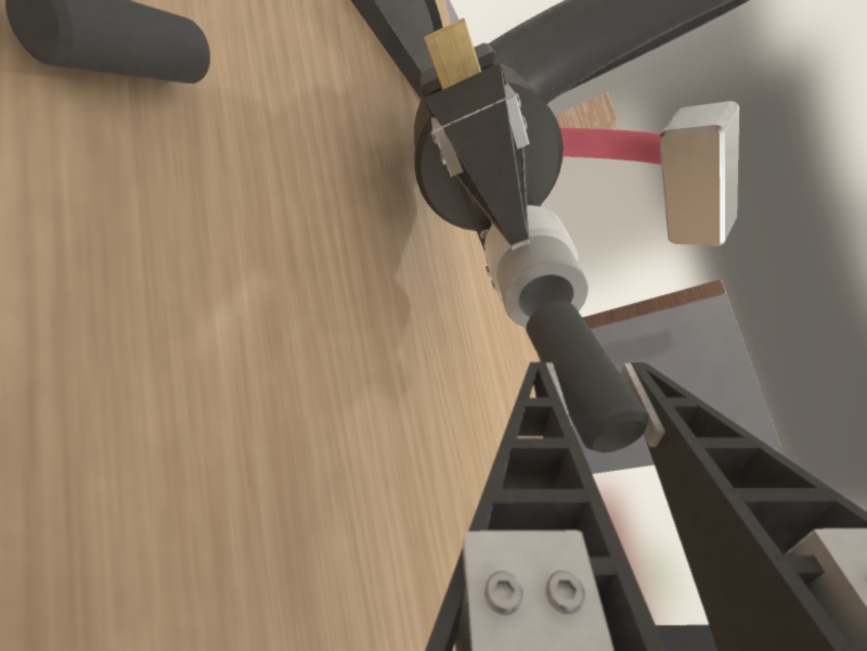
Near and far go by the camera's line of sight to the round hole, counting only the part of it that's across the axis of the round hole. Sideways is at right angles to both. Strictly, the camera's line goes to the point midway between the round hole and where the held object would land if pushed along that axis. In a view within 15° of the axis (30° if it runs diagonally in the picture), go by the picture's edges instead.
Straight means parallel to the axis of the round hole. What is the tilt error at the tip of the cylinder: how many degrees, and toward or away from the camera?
8° toward the camera
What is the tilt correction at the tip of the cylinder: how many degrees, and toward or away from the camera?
8° away from the camera
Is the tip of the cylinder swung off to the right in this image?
No.
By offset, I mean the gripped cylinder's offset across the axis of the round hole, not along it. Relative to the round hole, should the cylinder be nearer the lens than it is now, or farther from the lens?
Nearer
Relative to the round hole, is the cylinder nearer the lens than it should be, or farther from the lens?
Farther
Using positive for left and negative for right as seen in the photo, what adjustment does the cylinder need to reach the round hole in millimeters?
-1.1 mm
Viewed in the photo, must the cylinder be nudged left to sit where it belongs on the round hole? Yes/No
No
